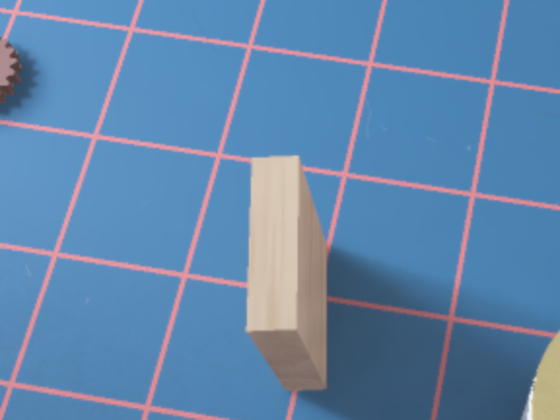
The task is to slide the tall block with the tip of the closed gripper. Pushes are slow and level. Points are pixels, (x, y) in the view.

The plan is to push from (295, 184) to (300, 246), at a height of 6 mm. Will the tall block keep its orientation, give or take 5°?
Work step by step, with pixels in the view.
In the view, it goes mostly down.
The center of mass is at (291, 281). Projected to the push's height, it's at (304, 311).
The push's line passes through the center of mass.
Pushing down, through the center of mass, slides it with almost no turn.
Answer: Yes.
